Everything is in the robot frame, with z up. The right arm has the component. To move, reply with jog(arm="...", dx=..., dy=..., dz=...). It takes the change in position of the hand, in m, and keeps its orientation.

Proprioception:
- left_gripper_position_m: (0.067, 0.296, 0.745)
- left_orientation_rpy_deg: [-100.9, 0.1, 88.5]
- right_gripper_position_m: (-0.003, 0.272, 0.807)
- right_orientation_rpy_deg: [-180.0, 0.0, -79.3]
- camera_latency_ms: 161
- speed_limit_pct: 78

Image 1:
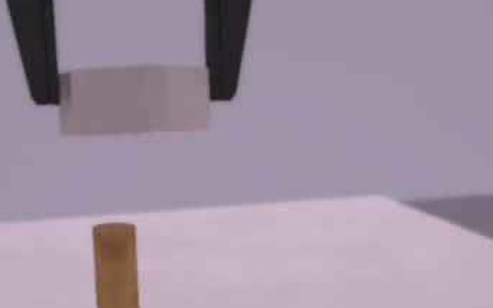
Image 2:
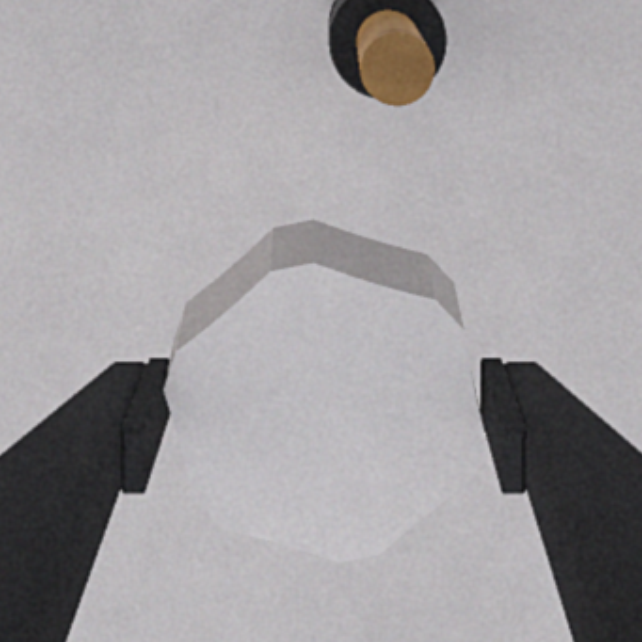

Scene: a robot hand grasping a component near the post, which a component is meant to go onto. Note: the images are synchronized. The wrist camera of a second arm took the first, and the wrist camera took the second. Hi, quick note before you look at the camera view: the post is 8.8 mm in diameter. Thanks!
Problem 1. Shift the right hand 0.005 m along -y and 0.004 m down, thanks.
jog(arm="right", dx=0.000, dy=-0.005, dz=-0.004)
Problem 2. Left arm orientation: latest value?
[-100.9, 0.1, 88.5]
